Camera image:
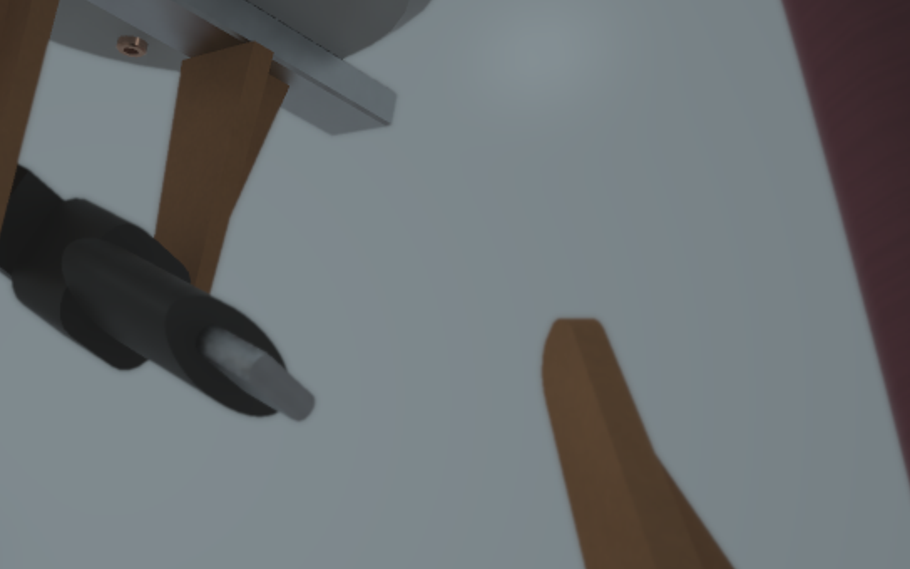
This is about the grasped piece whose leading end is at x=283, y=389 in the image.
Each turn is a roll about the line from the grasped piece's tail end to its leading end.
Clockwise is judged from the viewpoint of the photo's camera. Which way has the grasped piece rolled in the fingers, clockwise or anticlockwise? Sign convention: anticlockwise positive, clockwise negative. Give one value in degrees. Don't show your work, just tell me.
-15
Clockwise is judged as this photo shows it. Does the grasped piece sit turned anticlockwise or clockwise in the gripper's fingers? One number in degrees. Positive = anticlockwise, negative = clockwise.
-15
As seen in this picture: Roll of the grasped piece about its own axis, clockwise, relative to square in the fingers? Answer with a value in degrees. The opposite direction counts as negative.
15
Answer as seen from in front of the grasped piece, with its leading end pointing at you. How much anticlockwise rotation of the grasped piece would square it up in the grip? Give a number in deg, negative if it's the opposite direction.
15
